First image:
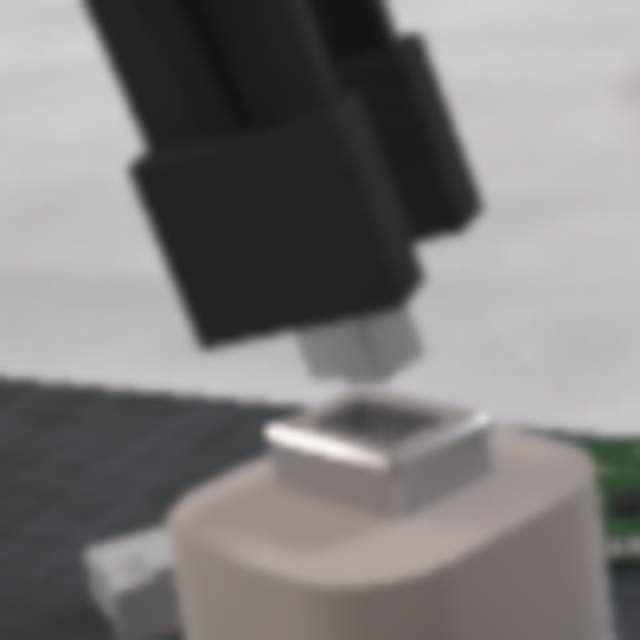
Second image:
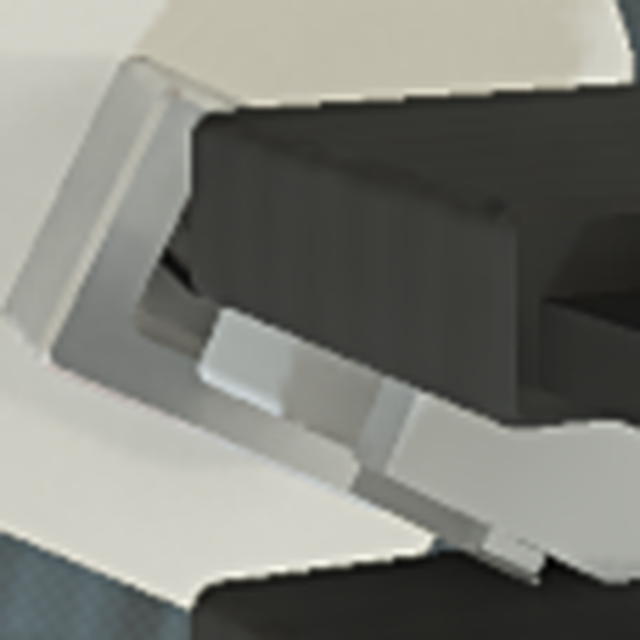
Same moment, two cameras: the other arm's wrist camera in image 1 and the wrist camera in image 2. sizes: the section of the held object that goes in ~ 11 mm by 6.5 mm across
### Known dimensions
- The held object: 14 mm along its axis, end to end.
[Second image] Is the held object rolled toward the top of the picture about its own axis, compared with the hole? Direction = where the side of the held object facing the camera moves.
yes
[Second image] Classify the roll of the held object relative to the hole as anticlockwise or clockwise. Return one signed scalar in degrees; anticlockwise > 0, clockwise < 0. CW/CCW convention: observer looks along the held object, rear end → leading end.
-3
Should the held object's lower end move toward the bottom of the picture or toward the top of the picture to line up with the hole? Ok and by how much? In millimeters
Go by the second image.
up, 0.1 mm
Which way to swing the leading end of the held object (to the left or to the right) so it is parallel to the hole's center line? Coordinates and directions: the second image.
right
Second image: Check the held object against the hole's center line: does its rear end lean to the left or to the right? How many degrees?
right, 12°
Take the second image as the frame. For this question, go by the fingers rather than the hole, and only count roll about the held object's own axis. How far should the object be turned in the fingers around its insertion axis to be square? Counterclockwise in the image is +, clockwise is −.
27°
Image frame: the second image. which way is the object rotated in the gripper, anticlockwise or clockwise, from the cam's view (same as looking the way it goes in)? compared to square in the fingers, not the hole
clockwise
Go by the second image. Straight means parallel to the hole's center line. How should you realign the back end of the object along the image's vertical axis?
Tilt it down
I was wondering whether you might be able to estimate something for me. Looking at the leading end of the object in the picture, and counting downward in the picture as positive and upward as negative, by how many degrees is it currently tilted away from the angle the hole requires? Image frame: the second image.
+5°
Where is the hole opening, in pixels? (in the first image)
(376, 421)
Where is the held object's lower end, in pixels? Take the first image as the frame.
(369, 367)
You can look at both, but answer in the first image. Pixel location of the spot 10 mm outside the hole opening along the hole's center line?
(362, 321)
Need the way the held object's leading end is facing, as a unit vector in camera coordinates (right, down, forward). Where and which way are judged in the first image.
[0.33, 0.90, 0.27]
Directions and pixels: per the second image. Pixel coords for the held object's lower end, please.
(329, 349)
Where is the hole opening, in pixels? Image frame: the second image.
(282, 304)
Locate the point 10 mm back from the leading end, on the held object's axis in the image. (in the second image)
(479, 414)
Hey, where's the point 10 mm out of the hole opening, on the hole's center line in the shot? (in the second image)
(373, 386)
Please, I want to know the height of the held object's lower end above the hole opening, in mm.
5.4 mm
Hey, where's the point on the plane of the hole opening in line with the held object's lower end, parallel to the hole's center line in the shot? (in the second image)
(282, 307)
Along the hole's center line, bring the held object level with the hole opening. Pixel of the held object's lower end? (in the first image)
(376, 420)
